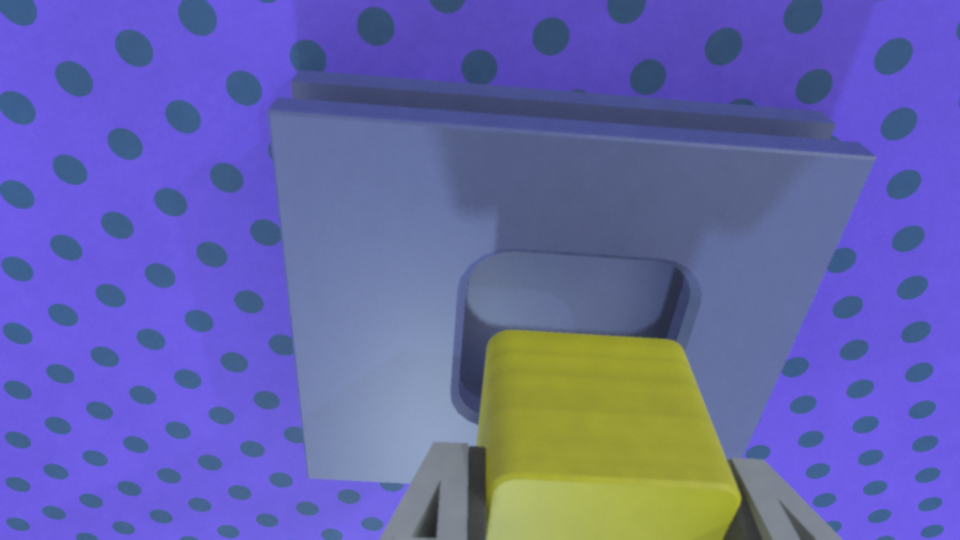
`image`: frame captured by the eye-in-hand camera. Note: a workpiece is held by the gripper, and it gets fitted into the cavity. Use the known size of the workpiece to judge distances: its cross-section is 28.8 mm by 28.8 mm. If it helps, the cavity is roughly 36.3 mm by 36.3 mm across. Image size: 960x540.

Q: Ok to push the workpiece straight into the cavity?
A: Yes. It's lined up and straight, so slide it straight in.
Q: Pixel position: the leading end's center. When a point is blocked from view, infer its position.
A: (573, 404)
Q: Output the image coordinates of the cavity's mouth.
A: (569, 351)
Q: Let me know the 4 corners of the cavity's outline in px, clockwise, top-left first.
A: (469, 253), (703, 269), (651, 431), (455, 420)
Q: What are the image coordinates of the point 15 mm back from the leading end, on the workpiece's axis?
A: (586, 485)
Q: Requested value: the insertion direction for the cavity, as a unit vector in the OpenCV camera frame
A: [0.00, -0.55, 0.83]
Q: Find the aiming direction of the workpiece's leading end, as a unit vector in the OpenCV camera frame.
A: [0.00, -0.55, 0.83]
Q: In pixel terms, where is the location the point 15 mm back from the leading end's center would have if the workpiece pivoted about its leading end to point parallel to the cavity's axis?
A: (586, 485)
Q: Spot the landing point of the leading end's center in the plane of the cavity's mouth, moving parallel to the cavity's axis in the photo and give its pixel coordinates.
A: (565, 353)
